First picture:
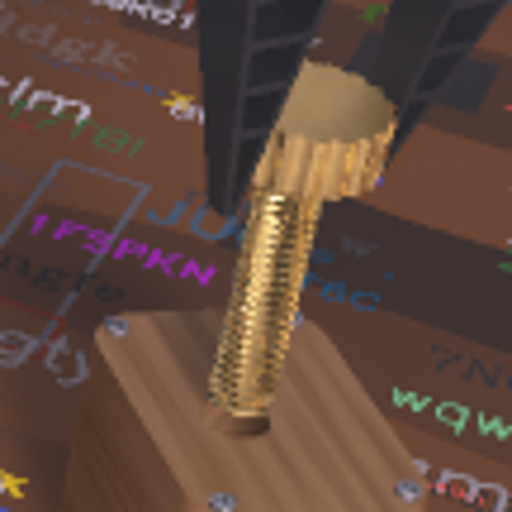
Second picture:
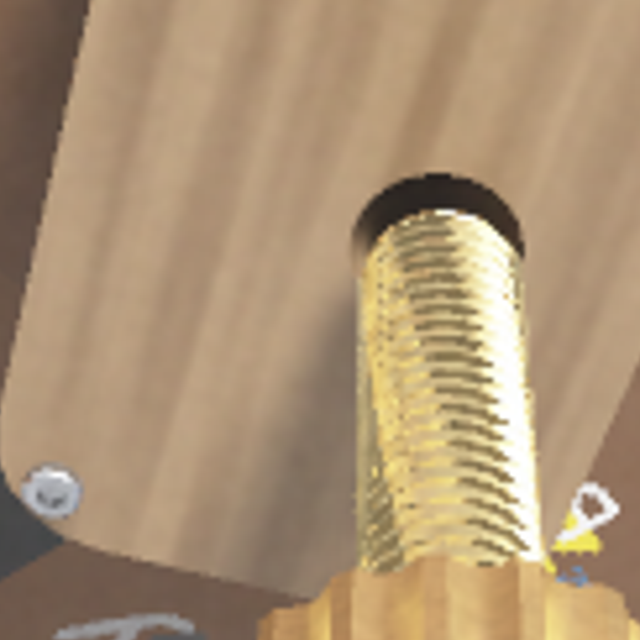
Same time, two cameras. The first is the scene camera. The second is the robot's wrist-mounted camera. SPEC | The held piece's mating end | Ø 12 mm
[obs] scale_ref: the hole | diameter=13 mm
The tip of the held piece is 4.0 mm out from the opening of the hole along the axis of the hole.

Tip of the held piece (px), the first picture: (239, 400)
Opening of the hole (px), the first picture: (235, 417)
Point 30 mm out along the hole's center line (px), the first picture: (270, 274)
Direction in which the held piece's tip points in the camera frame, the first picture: [-0.12, 0.77, 0.63]
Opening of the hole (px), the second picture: (436, 251)
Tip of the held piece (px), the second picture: (441, 278)
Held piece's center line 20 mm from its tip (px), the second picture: (445, 441)
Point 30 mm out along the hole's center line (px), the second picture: (442, 500)
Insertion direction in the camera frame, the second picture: [0.00, -0.69, 0.72]
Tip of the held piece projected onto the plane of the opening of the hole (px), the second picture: (440, 249)
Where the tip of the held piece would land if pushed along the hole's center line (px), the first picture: (234, 418)
